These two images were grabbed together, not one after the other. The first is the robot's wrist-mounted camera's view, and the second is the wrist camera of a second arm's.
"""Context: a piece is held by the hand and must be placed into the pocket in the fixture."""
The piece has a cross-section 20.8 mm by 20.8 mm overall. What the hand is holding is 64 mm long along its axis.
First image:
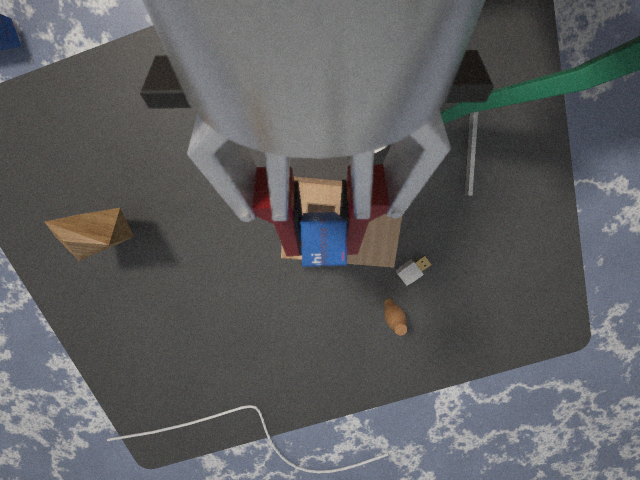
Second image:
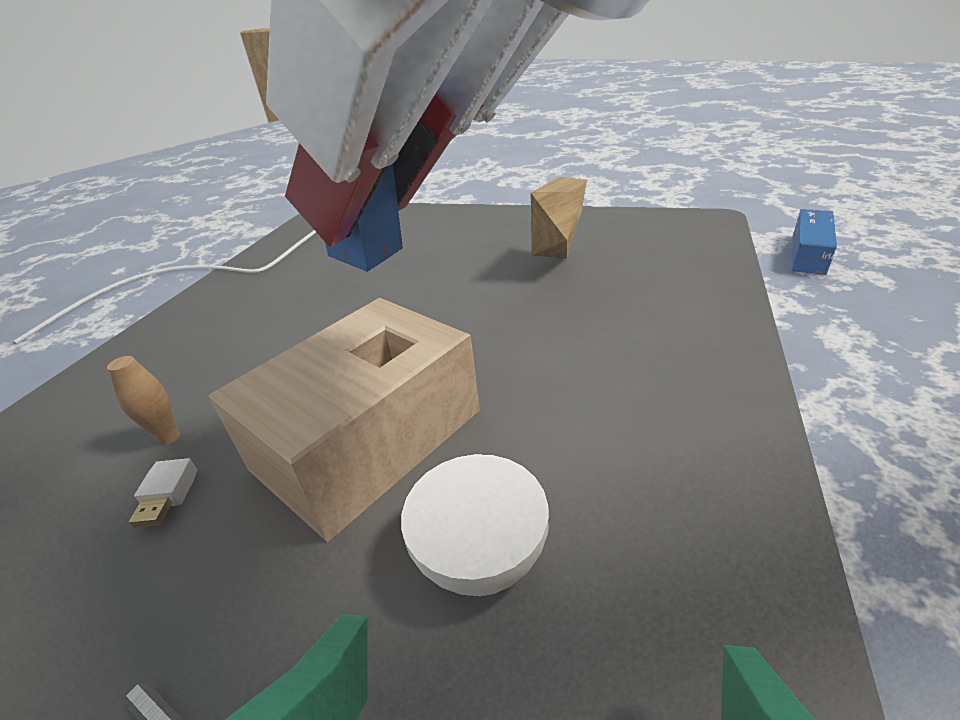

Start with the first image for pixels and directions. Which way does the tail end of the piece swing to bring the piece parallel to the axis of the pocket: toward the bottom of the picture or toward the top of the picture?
Down

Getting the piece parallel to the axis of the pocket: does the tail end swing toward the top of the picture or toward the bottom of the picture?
Down

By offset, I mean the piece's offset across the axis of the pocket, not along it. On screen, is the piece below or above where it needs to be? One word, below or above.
above

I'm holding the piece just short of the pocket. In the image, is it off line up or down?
up

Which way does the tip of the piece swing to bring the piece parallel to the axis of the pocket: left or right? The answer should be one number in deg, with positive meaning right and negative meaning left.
2

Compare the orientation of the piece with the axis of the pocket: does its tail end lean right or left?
Right

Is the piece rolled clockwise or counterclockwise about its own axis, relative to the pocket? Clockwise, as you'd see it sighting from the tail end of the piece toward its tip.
Counterclockwise

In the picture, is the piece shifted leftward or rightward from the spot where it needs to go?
It's shifted leftward.

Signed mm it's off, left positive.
1 mm
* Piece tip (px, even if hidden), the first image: (319, 228)
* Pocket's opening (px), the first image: (320, 218)
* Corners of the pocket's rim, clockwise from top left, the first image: (308, 204), (335, 206), (332, 232), (306, 230)
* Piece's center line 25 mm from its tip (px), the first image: (321, 233)
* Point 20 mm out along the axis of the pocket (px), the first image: (320, 224)
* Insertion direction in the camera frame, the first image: [-0.02, -0.26, 0.97]
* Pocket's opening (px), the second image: (381, 345)
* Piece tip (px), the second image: (366, 254)
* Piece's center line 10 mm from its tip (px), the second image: (362, 231)
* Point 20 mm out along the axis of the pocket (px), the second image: (372, 307)
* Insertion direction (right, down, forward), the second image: [0.09, 0.80, 0.60]
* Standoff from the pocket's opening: 46 mm
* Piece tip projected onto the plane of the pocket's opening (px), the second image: (388, 346)
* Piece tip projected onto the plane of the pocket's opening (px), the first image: (319, 214)

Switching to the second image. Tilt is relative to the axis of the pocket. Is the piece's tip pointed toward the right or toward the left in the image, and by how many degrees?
Toward the left, 3°

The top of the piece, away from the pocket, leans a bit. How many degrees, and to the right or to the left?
3° to the right

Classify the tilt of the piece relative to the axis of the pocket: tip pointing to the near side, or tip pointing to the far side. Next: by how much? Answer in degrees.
7° to the far side

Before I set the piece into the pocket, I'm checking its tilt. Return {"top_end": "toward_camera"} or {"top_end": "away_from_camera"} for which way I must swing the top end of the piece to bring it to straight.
{"top_end": "away_from_camera"}
